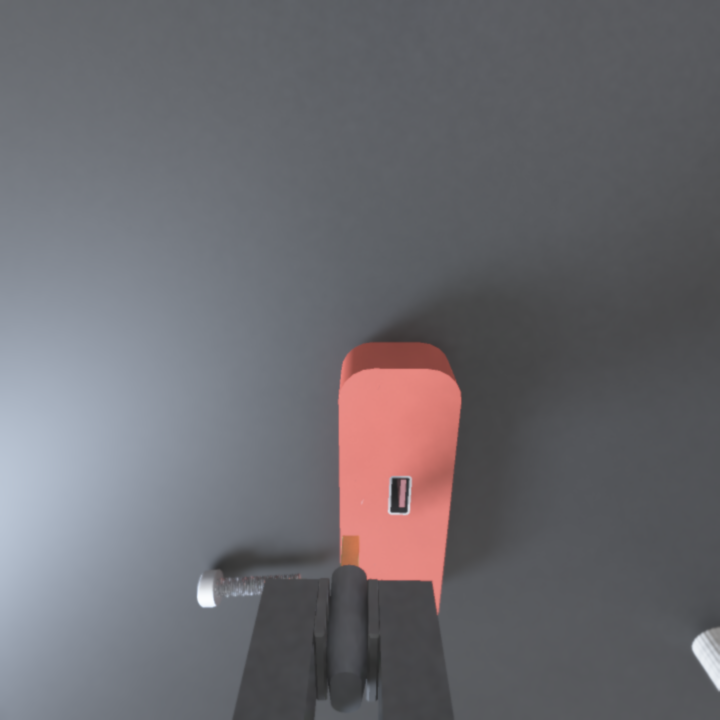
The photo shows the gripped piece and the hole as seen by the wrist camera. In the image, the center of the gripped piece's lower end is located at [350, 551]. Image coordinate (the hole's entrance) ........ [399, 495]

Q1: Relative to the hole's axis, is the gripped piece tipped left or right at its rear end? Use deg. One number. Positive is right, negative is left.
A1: 0
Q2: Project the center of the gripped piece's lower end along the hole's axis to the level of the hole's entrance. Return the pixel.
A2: [351, 523]
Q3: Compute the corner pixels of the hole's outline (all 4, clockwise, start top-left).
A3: [391, 477], [409, 477], [407, 513], [389, 513]
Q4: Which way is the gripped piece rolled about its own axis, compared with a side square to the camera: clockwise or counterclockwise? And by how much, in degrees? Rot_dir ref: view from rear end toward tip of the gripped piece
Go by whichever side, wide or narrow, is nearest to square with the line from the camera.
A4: counterclockwise, 2°
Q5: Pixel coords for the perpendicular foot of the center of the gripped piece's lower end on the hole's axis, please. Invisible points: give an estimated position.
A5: [402, 522]
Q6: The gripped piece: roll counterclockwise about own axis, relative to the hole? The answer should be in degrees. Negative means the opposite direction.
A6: 0
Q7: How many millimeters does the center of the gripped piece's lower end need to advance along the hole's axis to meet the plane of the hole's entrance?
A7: 11 mm
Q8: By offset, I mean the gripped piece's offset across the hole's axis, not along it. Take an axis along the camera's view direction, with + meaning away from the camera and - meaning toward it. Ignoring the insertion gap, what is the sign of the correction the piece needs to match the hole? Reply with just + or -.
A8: -
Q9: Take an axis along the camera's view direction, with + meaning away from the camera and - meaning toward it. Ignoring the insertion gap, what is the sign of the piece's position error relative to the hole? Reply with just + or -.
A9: +
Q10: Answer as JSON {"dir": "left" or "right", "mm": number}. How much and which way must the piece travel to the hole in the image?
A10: {"dir": "right", "mm": 14}
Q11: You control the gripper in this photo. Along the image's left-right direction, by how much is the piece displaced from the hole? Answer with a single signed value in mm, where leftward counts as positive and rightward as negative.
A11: +14 mm
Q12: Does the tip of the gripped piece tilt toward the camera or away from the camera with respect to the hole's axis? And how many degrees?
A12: 0°
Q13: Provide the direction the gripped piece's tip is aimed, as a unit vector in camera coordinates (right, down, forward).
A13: [0.01, -0.40, 0.92]
